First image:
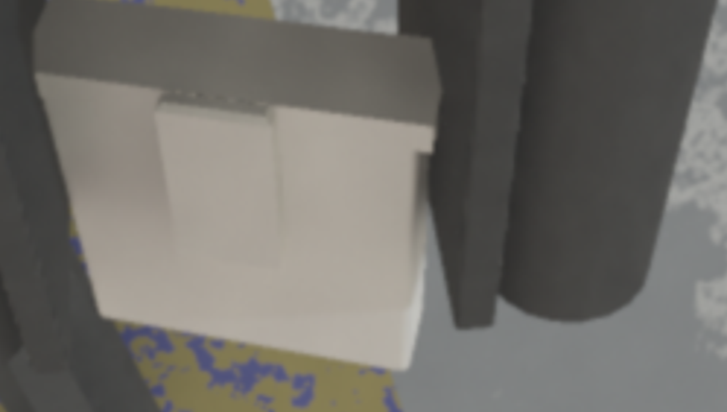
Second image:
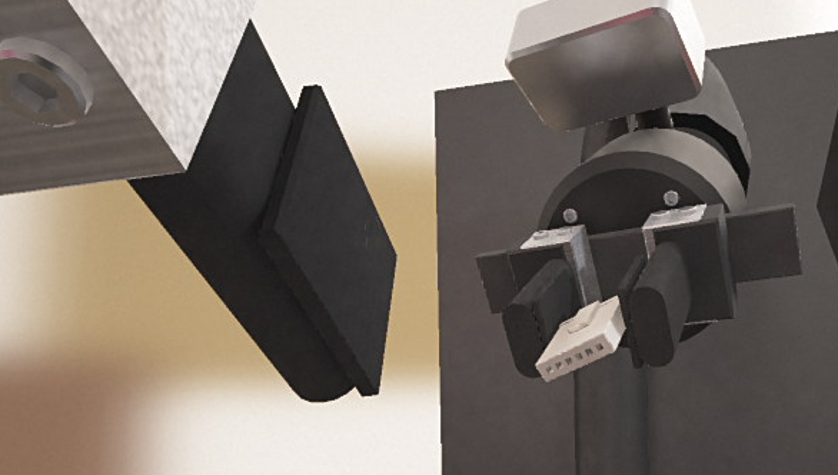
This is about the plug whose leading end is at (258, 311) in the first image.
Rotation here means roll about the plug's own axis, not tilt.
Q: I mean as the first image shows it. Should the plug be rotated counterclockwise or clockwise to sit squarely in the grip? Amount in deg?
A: counterclockwise, 19°
